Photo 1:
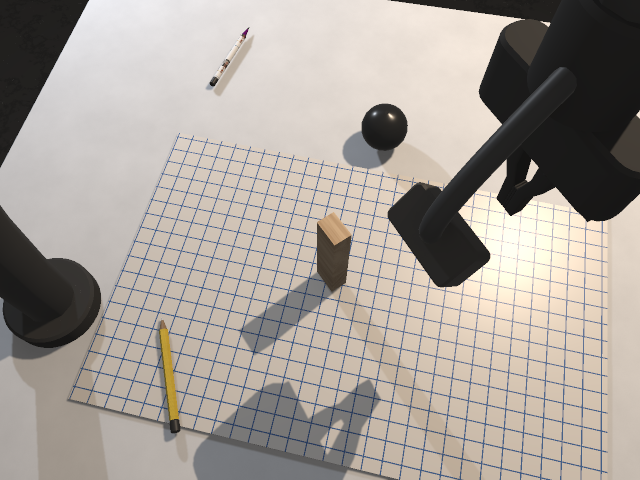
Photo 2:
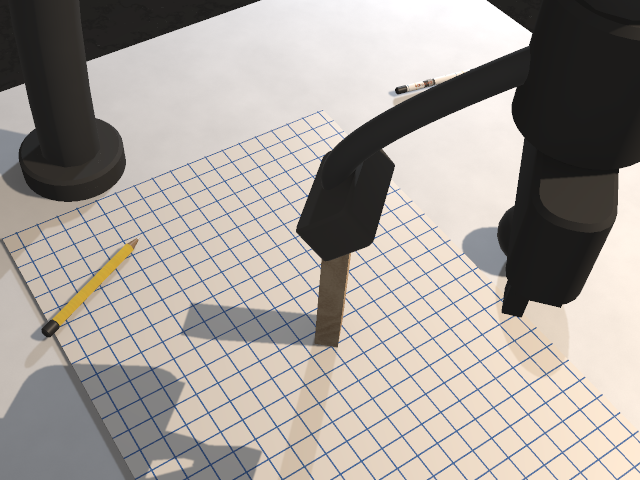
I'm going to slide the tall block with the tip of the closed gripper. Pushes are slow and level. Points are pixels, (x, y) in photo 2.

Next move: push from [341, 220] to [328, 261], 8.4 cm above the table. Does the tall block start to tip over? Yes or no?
Yes
